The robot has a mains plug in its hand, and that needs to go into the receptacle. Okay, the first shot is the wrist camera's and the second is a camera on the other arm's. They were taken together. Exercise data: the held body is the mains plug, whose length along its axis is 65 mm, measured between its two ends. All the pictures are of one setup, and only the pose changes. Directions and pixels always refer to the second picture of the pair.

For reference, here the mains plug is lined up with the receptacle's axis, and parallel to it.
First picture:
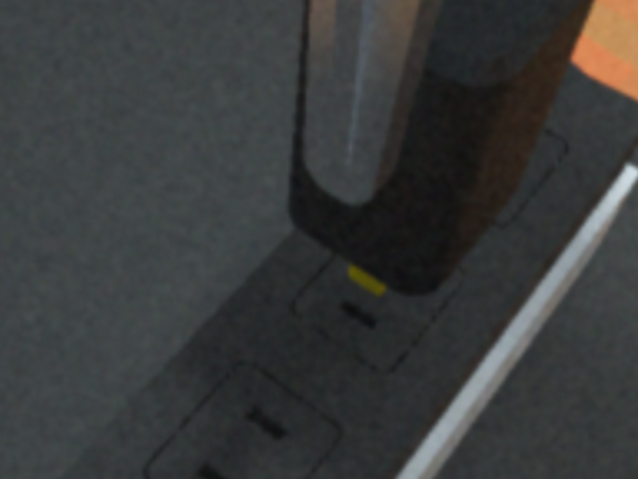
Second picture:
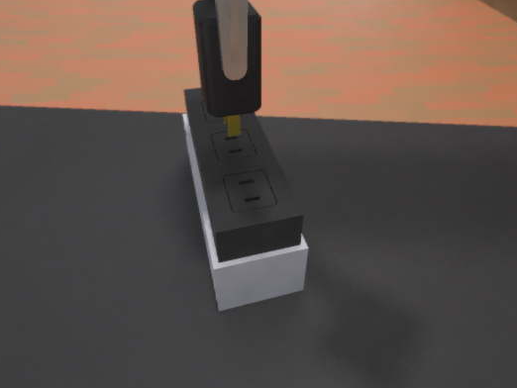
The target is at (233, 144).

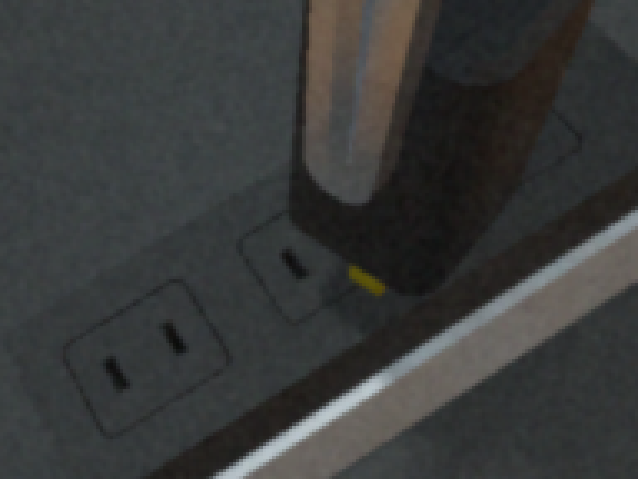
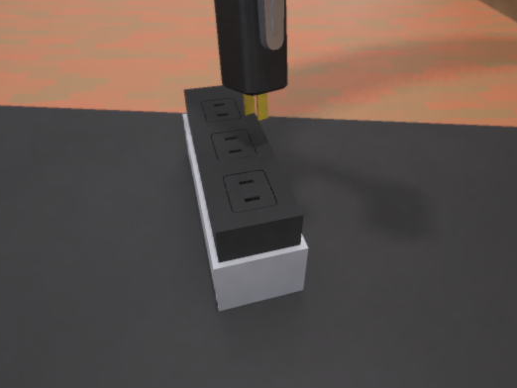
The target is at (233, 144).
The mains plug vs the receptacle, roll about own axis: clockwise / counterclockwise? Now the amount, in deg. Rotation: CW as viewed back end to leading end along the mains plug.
22° counterclockwise
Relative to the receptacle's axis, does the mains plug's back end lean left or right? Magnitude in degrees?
2° left
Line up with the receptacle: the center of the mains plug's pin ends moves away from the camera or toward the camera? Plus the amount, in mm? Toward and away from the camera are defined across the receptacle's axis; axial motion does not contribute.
8.5 mm toward
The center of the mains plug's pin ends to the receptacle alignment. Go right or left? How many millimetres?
13.6 mm left
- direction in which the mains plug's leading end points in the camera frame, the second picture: [0.03, 0.90, 0.44]

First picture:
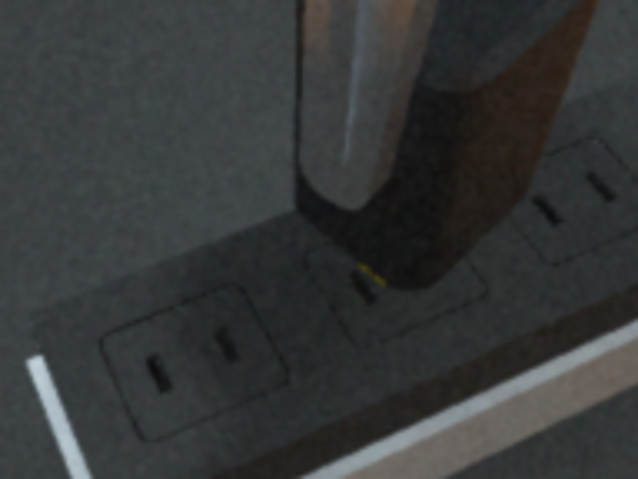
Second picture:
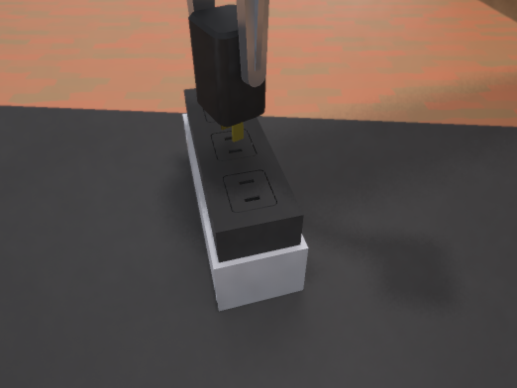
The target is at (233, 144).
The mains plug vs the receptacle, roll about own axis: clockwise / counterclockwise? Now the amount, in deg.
19° counterclockwise
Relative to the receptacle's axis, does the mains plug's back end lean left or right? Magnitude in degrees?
1° right
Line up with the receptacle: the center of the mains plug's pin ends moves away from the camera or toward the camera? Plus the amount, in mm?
0.1 mm away
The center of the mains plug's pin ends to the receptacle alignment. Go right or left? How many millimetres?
0.3 mm right
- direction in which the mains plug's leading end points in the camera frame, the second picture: [-0.04, 0.75, 0.66]

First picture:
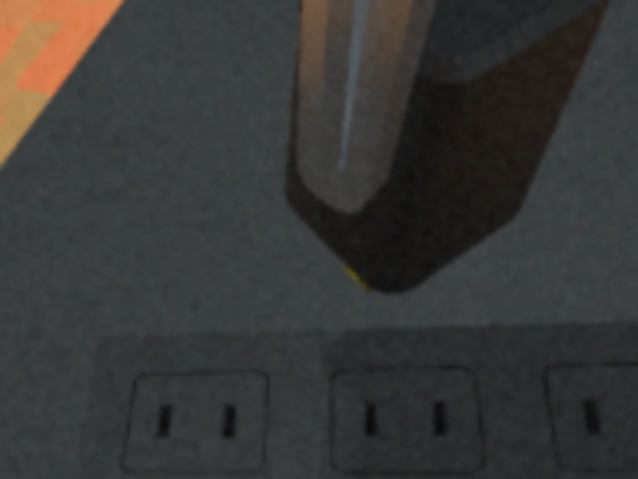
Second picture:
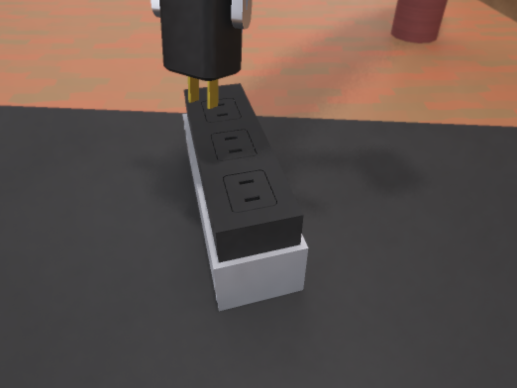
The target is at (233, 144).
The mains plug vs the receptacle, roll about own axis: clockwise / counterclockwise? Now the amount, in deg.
40° counterclockwise
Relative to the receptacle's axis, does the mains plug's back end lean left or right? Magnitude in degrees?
5° right
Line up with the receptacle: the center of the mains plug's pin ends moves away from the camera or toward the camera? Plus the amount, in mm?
3.9 mm away
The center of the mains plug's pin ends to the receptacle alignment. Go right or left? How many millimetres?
14.1 mm right
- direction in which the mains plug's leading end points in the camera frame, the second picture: [-0.08, 0.88, 0.47]
